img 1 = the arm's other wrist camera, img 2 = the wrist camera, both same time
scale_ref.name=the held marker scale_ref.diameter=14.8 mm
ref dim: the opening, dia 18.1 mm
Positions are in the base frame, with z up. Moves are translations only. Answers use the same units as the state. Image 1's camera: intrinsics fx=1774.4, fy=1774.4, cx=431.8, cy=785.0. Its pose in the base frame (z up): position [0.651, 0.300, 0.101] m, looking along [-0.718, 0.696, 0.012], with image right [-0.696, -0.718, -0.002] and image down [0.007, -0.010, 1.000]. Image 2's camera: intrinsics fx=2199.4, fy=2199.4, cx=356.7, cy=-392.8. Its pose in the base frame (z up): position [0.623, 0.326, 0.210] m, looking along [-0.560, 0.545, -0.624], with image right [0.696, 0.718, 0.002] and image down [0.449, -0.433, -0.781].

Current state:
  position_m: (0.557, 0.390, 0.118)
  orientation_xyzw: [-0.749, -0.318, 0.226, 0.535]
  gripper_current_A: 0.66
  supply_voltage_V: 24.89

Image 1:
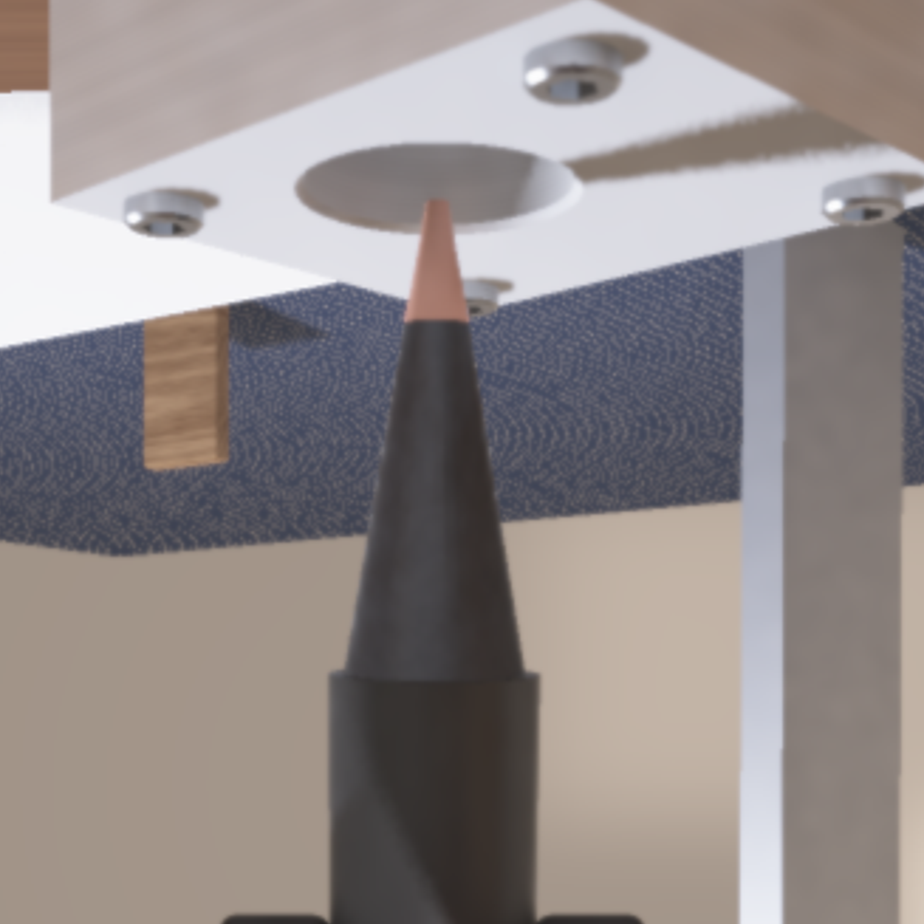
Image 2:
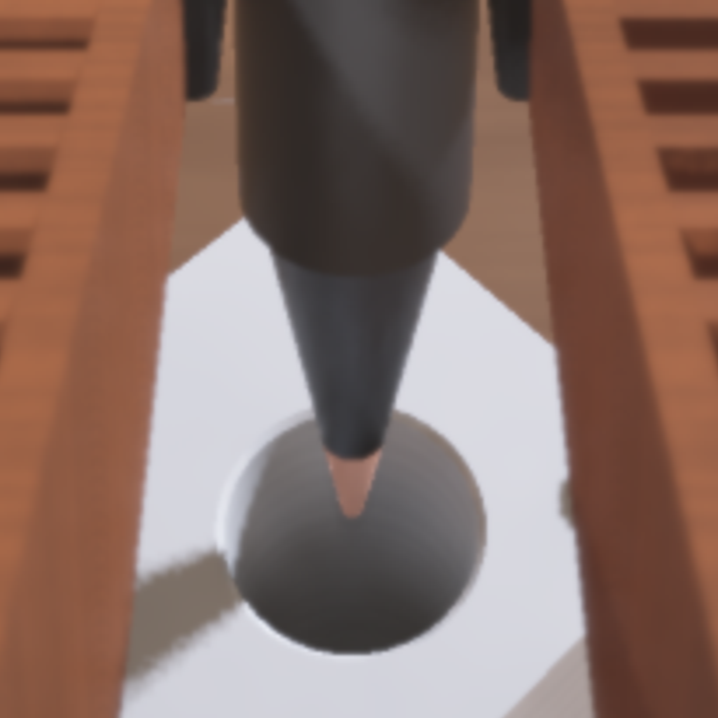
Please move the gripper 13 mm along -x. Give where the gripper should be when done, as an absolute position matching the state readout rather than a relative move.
(0.544, 0.390, 0.118)
